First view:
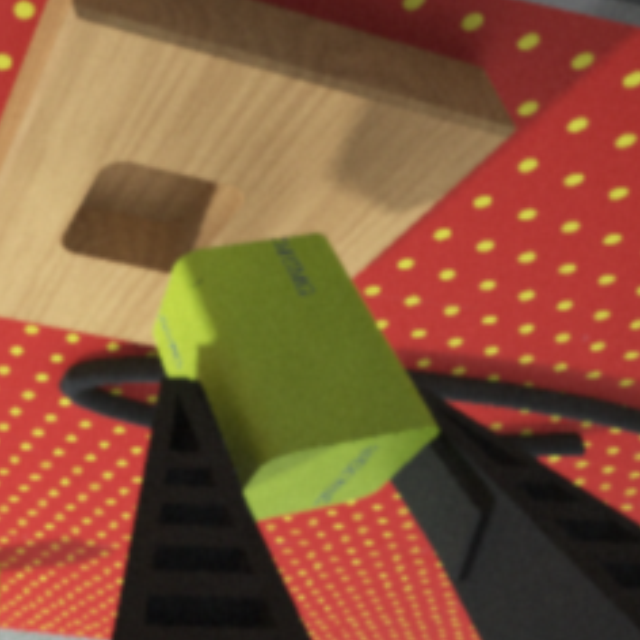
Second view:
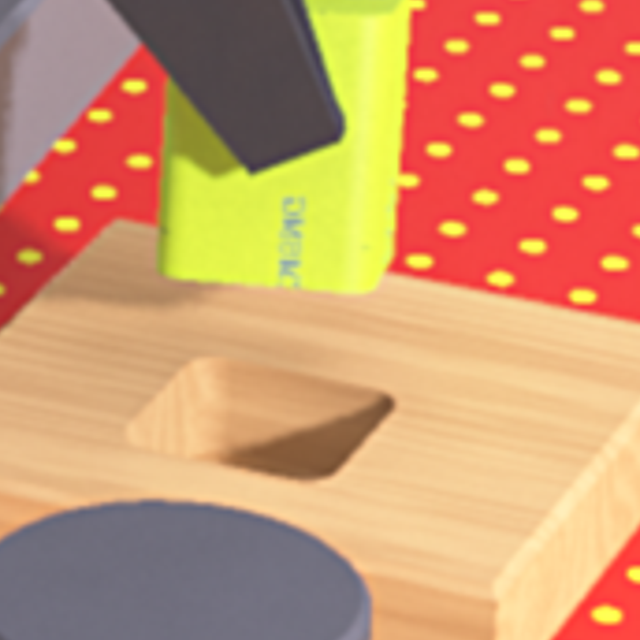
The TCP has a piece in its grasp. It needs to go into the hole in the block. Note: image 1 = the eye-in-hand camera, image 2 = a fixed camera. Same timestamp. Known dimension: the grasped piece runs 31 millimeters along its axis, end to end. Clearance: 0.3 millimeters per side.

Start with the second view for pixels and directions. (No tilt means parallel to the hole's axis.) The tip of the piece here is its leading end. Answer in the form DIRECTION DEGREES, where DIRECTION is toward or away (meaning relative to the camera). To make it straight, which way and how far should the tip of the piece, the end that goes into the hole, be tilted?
away 13
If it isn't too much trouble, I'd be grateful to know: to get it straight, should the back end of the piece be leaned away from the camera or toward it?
Toward
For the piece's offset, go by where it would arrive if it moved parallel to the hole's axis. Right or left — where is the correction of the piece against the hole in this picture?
Left
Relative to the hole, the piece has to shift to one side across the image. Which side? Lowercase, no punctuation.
left
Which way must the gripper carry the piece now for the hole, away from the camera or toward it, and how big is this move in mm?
Toward the camera, 13 mm.
